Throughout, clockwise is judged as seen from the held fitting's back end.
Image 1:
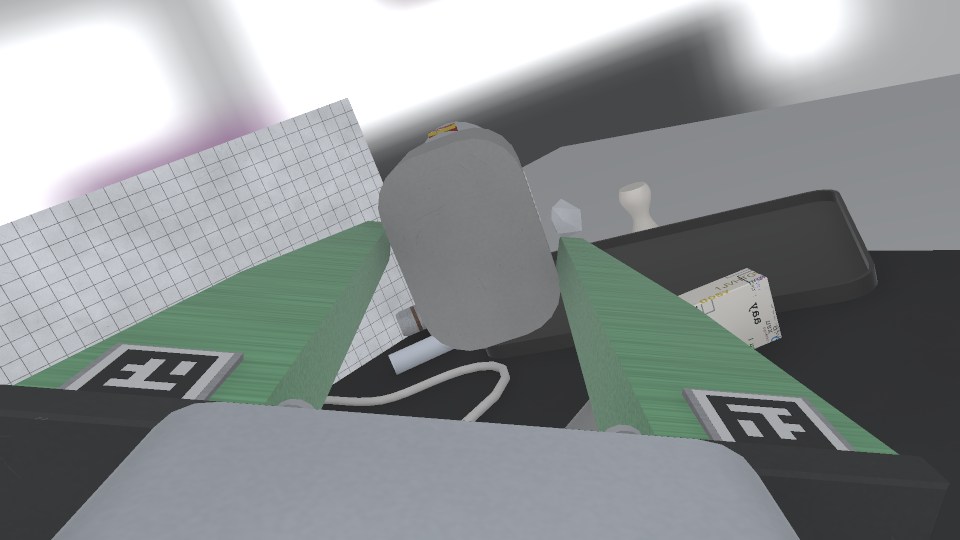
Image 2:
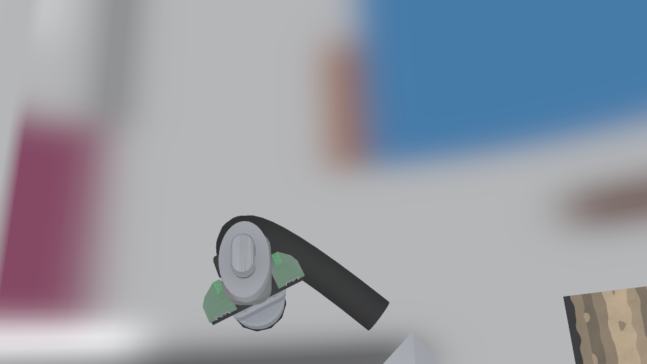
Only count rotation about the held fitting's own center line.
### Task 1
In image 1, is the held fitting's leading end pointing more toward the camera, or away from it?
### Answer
away

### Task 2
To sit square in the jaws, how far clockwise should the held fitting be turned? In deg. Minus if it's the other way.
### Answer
25

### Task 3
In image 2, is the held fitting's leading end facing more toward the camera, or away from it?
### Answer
toward
